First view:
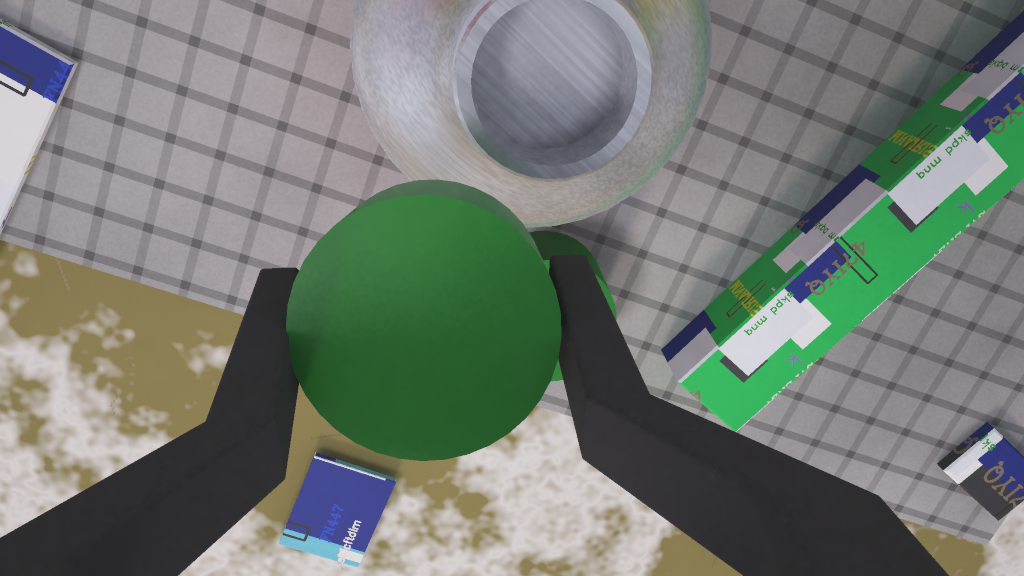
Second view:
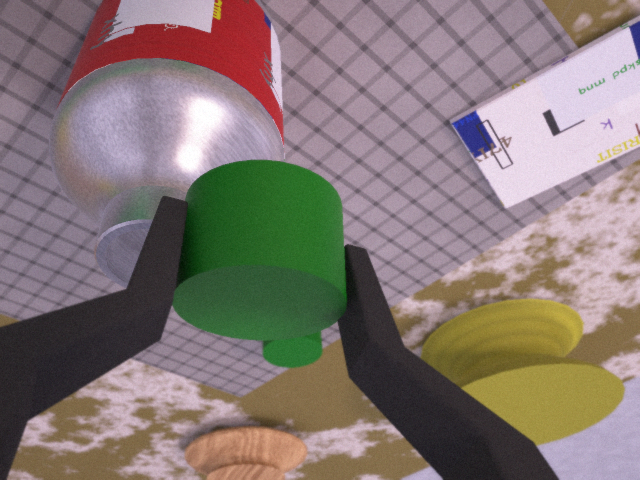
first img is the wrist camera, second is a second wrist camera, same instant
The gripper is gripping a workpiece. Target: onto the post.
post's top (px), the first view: x=554, y=83
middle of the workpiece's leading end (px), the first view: x=433, y=292
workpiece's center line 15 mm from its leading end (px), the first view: x=428, y=317
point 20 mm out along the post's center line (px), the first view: x=574, y=110
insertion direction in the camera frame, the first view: [-0.06, -0.37, 0.93]
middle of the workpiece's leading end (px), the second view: x=264, y=209
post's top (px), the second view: x=155, y=261
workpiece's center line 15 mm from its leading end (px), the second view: x=261, y=273
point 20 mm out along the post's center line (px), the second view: x=143, y=335
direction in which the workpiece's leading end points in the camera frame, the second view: [-0.01, -0.85, 0.53]
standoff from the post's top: 3.8 mm
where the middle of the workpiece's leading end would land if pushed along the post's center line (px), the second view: x=264, y=196
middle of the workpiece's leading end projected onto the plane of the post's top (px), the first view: x=434, y=282
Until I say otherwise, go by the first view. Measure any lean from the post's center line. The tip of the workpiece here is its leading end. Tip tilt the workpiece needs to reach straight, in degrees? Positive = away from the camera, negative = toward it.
-10°
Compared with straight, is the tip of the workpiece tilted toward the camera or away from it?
The tip is tilted 10° away from the camera.
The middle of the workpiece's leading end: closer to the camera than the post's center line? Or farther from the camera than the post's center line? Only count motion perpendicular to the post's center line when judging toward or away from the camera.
farther
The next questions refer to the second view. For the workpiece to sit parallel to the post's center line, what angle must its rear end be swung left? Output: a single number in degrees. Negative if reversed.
-1
